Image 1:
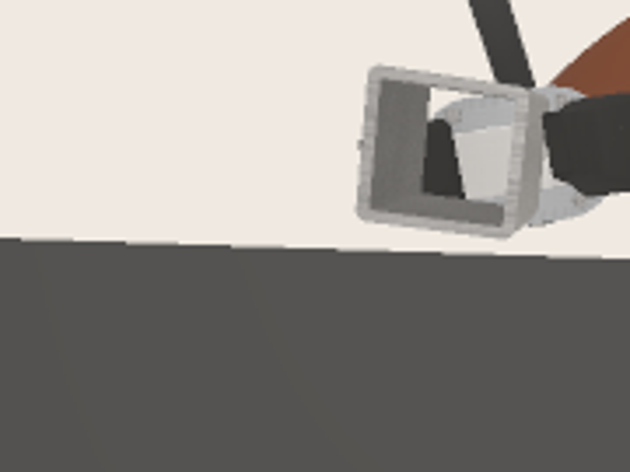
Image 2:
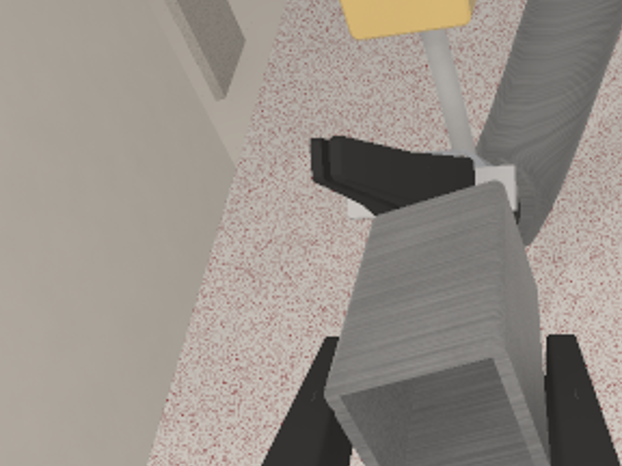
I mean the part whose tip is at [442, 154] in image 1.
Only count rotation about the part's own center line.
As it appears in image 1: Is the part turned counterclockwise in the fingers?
no
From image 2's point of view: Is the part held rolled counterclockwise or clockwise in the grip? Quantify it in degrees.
17 deg counterclockwise
